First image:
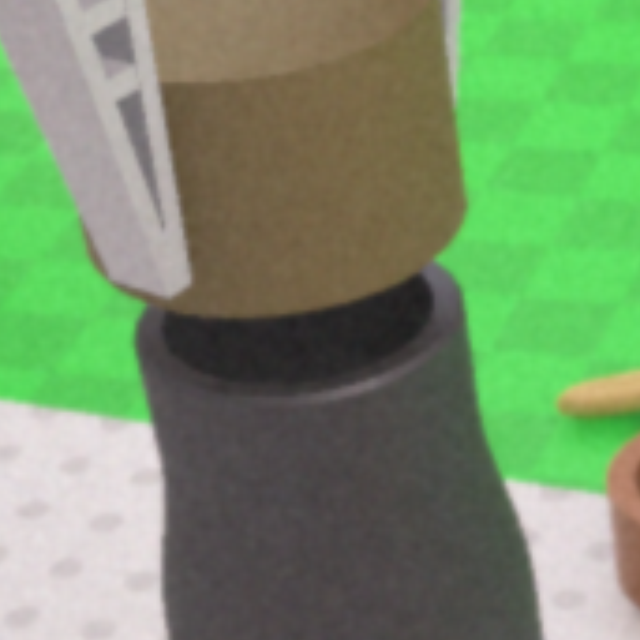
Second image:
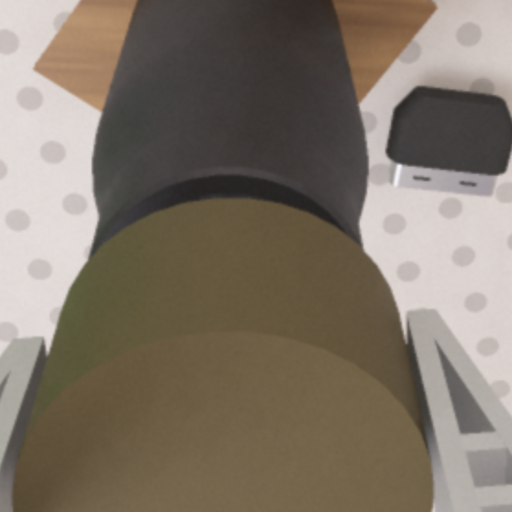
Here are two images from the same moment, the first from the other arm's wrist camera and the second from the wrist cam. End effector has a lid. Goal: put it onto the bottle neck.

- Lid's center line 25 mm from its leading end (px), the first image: (239, 10)
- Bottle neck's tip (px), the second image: (228, 296)
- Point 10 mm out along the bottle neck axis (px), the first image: (284, 234)
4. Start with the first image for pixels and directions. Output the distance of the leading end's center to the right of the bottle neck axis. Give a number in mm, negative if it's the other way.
0
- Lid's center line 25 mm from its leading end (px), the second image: (226, 493)
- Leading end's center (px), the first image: (278, 222)
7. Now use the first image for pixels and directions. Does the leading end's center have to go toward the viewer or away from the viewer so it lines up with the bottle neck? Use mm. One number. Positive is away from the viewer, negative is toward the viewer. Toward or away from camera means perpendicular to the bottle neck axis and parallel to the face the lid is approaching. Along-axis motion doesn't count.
1
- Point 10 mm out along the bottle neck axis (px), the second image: (226, 340)
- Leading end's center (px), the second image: (231, 348)
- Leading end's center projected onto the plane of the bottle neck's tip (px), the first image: (295, 315)
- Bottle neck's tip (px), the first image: (298, 312)
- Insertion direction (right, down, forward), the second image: [-0.08, -0.38, 0.92]
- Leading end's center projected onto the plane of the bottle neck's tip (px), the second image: (232, 295)
